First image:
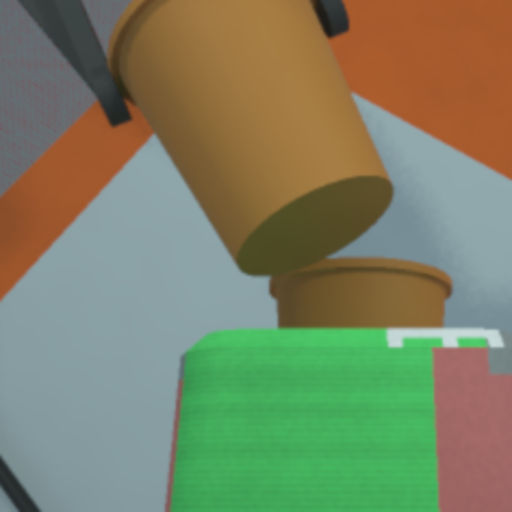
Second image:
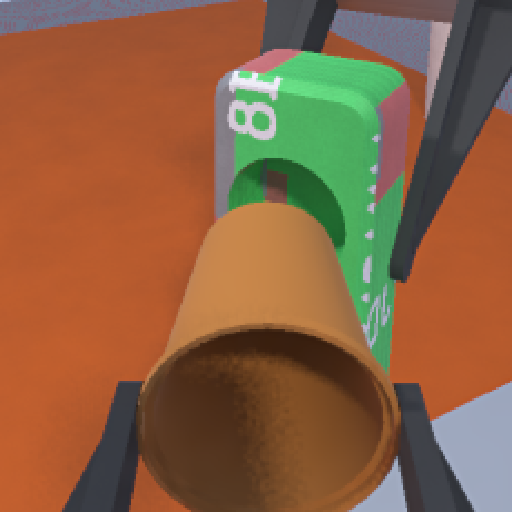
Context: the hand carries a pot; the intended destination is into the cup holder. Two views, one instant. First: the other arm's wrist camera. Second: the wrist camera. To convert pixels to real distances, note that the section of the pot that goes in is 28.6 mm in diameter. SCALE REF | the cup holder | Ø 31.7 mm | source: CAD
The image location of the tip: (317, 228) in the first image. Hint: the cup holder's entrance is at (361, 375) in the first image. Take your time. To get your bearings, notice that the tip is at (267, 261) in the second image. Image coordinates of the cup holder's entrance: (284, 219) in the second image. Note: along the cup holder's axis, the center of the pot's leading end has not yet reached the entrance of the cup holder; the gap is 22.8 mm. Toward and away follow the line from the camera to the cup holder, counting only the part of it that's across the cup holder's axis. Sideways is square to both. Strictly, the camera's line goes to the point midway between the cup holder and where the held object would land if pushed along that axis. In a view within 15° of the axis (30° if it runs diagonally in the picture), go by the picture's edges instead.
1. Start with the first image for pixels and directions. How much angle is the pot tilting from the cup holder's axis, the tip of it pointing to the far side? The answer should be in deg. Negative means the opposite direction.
-4

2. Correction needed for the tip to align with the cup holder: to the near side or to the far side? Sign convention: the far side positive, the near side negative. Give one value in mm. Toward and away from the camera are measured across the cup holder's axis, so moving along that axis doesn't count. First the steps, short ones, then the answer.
The first image: tip at (317, 228), cup holder at (361, 375)
The second image: tip at (267, 261), cup holder at (284, 219)
Let g be the gap along the axis, d the offset away from the first image's camera, and s the offset to the right in the first image
s ≈ -7.2 mm
In the first image it looks 23.0 mm out along the axis: 0.99 g - 0.16 d = 23.0
In the second image it looks 8.6 mm out along the axis: 0.61 g + 0.61 d + 0.5 s = 8.6
Solving: g = 22.8 mm, d = -2.8 mm
Answer: 2.8
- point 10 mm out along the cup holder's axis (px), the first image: (361, 310)
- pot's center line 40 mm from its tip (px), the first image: (225, 54)
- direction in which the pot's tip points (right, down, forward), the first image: [0.46, 0.78, -0.43]
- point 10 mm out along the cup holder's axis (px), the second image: (265, 238)
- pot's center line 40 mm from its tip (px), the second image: (267, 410)
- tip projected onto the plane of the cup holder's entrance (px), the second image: (311, 215)
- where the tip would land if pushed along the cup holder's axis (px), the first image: (313, 371)
